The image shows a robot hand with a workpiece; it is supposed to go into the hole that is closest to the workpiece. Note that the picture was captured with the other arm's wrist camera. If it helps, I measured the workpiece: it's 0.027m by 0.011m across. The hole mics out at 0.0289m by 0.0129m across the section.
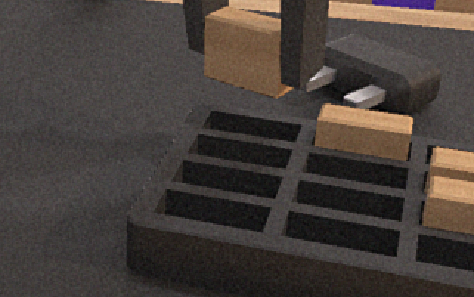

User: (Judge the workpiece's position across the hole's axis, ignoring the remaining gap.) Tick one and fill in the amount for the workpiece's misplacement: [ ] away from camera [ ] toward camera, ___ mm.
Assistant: Away from camera, 5.7 mm

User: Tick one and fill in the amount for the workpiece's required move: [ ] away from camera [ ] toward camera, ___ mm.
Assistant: Toward camera, 5.7 mm

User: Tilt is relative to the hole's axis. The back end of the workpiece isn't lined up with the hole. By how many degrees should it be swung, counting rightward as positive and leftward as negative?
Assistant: +3°
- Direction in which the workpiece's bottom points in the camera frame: [0.00, 0.89, 0.47]

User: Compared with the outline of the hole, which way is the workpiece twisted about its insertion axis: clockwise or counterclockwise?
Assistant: It's twisted clockwise.

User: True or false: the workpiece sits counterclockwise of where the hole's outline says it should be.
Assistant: False.
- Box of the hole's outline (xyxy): [201, 110, 302, 142]
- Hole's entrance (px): (252, 126)
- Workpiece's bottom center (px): (249, 83)

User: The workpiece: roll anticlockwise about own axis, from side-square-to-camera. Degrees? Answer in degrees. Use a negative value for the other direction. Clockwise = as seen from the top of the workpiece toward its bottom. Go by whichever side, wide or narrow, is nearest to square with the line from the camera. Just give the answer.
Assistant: -34
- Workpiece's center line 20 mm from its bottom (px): (252, 21)
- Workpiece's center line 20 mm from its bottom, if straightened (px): (255, 21)
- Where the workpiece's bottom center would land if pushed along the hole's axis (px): (246, 117)
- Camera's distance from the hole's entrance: 29.9 cm

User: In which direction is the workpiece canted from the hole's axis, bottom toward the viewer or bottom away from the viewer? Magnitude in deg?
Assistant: Toward, 1°
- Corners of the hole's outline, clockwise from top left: (211, 110), (302, 124), (295, 142), (201, 127)
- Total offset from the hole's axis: 6.0 mm
